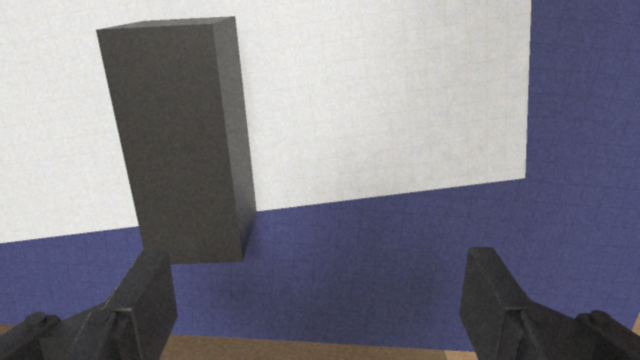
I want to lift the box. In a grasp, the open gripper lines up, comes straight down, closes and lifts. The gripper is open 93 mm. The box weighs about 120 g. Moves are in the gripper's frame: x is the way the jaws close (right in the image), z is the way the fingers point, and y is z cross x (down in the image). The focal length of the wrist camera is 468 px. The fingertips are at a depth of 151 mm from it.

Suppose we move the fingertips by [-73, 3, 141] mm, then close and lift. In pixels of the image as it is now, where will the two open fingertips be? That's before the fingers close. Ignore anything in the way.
[119, 151] and [273, 151]

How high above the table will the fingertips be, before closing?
29 mm

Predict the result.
It's held firmly, and lifts cleanly.

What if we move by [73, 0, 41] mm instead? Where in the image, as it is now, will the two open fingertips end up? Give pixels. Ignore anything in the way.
[384, 223] and [614, 223]

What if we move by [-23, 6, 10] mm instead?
[117, 282] and [386, 282]

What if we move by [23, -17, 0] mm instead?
[242, 235] and [544, 235]

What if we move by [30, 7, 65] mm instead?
[282, 213] and [486, 212]
